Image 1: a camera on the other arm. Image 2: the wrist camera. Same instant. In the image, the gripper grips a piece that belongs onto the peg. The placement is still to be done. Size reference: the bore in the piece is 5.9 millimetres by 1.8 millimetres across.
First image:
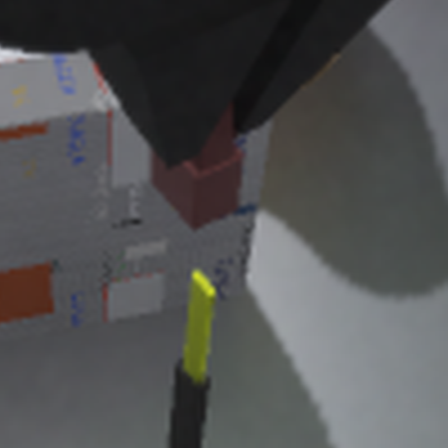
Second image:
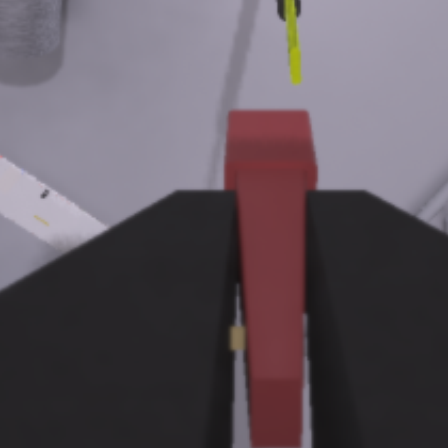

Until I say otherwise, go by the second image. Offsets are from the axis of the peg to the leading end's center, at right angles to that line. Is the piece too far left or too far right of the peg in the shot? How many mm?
Left, 4.0 mm
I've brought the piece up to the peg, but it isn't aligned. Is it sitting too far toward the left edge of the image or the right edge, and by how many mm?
The left edge, 4.0 mm
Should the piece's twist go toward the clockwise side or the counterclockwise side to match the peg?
counterclockwise
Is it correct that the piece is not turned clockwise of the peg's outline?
No
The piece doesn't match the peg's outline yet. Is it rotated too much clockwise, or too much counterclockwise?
It's rotated too much clockwise.
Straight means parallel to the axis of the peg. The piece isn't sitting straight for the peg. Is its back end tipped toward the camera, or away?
Toward
